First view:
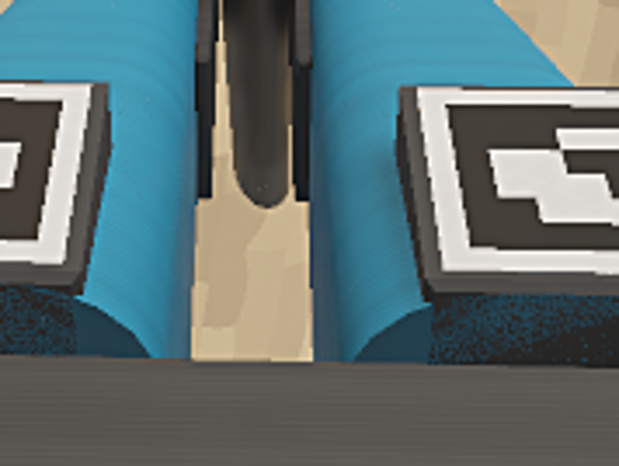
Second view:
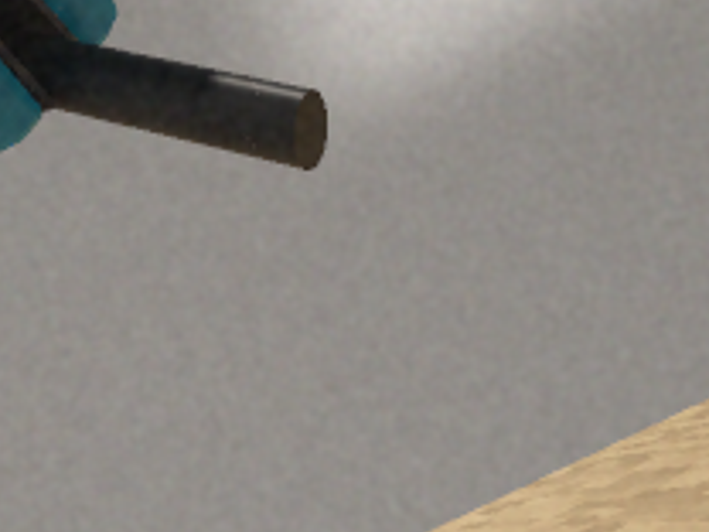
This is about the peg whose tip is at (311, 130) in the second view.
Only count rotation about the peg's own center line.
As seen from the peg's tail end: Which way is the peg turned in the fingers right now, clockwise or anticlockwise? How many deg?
20° anticlockwise
